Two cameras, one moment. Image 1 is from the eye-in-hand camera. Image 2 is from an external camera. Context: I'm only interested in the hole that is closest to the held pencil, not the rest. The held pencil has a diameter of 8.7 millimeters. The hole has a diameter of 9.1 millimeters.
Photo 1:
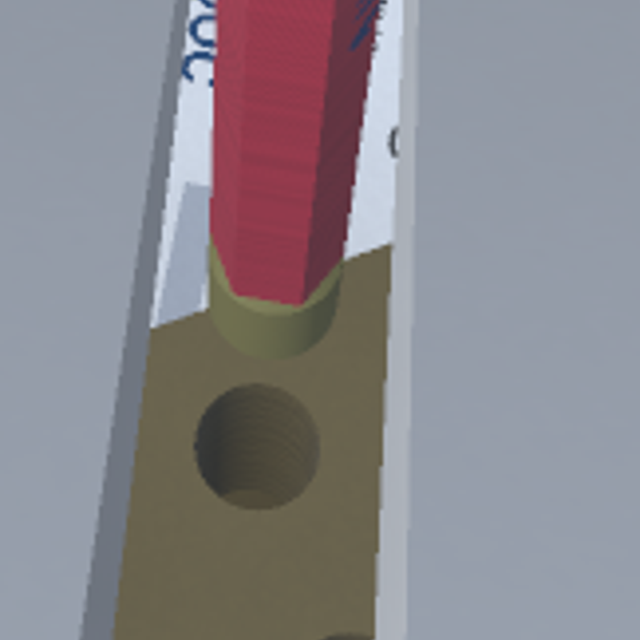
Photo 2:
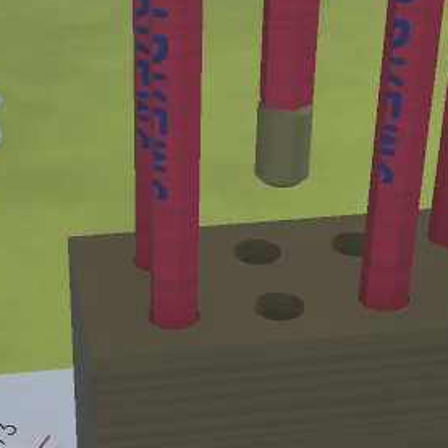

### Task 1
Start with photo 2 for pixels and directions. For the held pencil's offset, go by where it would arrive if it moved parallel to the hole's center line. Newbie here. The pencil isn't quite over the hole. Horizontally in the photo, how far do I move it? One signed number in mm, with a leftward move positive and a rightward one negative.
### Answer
-0.9 mm
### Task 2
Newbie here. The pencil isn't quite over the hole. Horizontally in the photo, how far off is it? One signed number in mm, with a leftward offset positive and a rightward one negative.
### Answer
+0.9 mm
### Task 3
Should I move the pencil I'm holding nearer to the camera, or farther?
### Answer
I should move it farther.
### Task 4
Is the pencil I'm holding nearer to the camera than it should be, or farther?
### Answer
It's nearer than it should be.
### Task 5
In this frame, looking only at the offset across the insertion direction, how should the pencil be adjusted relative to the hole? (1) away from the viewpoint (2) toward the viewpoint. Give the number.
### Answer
1
